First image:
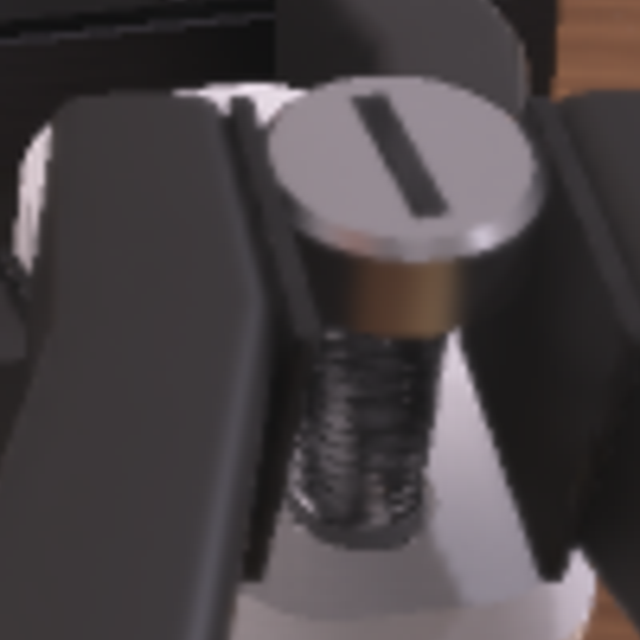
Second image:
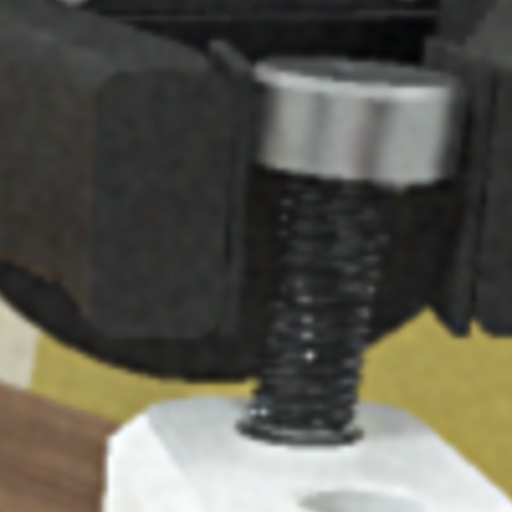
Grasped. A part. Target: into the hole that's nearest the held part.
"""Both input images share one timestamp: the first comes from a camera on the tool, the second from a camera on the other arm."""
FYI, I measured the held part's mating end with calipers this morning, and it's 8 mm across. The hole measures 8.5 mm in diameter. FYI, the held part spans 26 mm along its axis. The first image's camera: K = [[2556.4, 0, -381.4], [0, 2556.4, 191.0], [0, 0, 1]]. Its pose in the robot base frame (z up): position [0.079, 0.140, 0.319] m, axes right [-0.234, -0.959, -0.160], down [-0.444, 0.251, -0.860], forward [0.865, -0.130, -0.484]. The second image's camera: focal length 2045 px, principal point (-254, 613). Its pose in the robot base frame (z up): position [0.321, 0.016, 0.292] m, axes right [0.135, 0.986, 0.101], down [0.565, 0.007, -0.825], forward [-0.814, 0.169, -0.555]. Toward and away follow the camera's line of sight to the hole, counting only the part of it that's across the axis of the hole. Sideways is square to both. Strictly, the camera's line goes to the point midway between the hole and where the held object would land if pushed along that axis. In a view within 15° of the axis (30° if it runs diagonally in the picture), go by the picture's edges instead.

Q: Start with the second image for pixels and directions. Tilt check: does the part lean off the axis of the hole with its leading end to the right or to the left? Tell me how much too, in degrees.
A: Left, 4 deg
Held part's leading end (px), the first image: (355, 485)
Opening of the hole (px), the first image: (355, 490)
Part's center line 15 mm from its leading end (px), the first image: (379, 303)
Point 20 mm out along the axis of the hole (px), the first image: (411, 246)
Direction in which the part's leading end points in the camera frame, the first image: [0.10, 0.76, 0.65]
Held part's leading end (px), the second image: (299, 425)
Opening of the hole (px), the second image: (298, 430)
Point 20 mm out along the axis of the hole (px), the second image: (326, 160)
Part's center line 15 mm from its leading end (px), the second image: (333, 226)
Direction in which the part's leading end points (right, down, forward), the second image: [-0.06, 0.92, 0.38]
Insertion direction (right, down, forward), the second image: [0.00, 0.93, 0.36]
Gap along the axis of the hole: 0 mm
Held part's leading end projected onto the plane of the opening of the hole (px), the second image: (299, 430)
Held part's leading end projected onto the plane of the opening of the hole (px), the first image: (354, 489)
